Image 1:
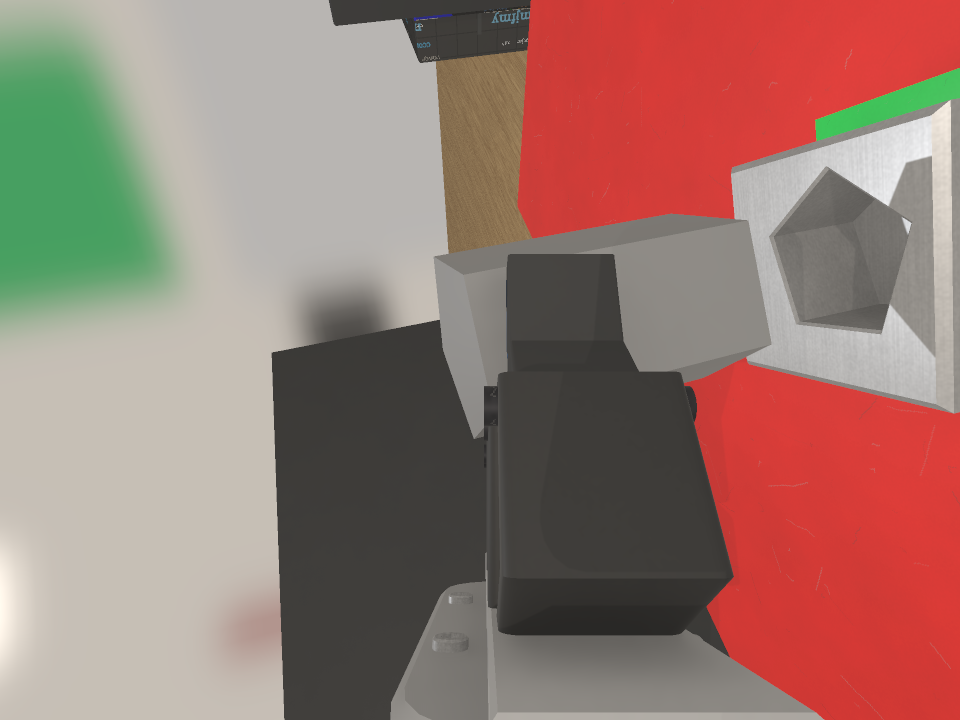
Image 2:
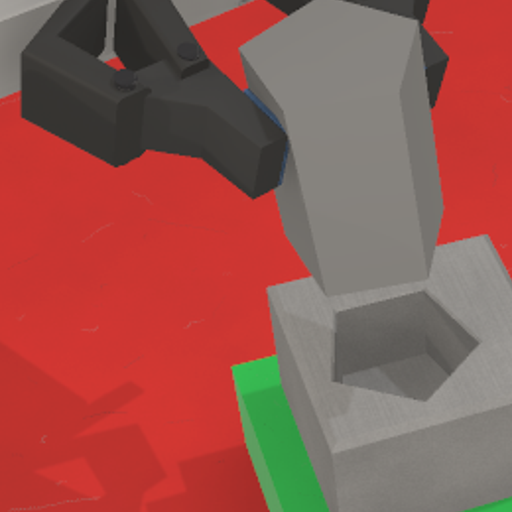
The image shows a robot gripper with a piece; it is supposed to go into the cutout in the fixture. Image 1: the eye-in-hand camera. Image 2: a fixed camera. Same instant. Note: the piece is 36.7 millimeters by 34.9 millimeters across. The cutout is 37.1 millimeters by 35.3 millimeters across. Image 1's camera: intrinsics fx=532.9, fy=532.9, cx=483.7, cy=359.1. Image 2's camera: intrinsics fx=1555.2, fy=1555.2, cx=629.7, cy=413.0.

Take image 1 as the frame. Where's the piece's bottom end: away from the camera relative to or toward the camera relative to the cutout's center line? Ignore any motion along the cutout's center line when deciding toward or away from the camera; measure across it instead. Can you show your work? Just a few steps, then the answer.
Image 1: leading end at [704, 293], cutout at [831, 258]
Image 2: leading end at [368, 239], cutout at [399, 342]
Let g be the gap along the axis, d the offset away from image 1's camera, and s the offset downward in image 1
s ≈ 2.0 mm
In image 1 it looks 22.5 mm out along the axis: 0.73 g + 0.68 d - 0.01 s = 22.5
In image 2 it looks -5.6 mm across the axis (right is positive): 0.92 d - 0.4 s = -5.6
Solving: g = 35.7 mm, d = -5.2 mm
So: toward

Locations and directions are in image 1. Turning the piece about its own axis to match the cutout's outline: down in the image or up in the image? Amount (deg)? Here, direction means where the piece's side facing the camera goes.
down, 26 degrees

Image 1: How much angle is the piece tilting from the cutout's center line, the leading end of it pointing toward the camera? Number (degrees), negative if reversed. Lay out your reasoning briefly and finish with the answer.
Leading end at [704, 293]
50 mm back along its center line: [476, 344]
If it were straight, that would be at [471, 340]
The difference has a component of 3.0 px toward the camera
At about 0.75 px/mm, that's 3.0 / 0.75 = 4.0 mm
Its back end leans asin(4.0 / 50) = 5° that way, so its leading end points away from the camera
So: -5

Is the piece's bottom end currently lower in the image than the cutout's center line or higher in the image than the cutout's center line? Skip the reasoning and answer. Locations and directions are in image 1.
lower

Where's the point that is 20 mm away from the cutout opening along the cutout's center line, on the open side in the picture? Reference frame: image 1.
[753, 273]

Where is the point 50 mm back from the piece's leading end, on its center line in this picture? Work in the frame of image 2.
[334, 65]

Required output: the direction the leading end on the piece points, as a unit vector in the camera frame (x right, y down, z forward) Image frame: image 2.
[0.01, 0.62, 0.78]

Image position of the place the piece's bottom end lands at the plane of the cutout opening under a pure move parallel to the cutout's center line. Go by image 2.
[376, 344]

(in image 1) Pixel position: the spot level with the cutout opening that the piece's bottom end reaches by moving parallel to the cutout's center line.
[851, 263]
